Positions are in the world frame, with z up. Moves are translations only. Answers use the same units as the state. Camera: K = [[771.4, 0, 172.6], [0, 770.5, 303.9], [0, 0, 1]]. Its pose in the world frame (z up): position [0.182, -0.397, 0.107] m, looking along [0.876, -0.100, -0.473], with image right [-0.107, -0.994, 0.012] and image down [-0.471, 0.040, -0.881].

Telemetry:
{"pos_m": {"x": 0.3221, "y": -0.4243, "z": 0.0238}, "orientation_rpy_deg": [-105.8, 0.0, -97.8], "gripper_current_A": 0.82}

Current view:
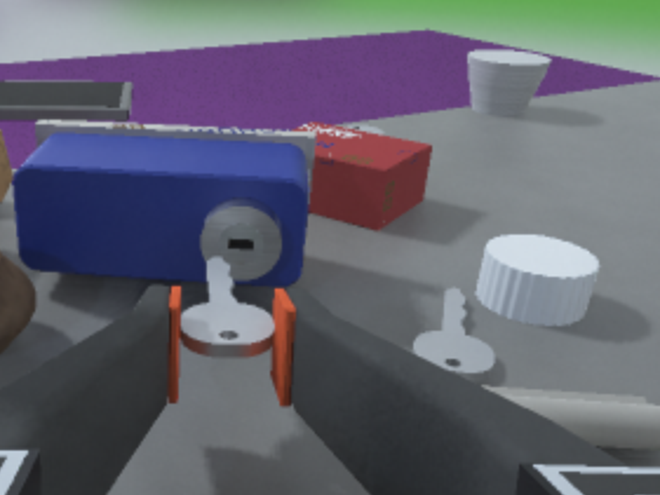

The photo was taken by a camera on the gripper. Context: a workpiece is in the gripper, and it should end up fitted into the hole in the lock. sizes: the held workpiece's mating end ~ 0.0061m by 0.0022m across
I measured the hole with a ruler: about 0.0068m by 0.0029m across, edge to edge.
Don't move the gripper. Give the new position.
{"x": 0.3221, "y": -0.4243, "z": 0.0238}
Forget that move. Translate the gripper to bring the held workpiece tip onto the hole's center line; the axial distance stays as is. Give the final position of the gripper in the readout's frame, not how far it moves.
{"x": 0.3209, "y": -0.4296, "z": 0.0242}
